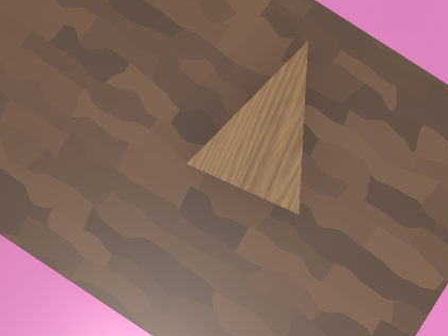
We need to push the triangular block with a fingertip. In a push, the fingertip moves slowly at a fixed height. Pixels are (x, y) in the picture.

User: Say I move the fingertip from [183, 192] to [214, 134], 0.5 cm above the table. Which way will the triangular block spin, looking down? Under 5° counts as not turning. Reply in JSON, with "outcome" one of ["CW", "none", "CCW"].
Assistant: {"outcome": "CW"}
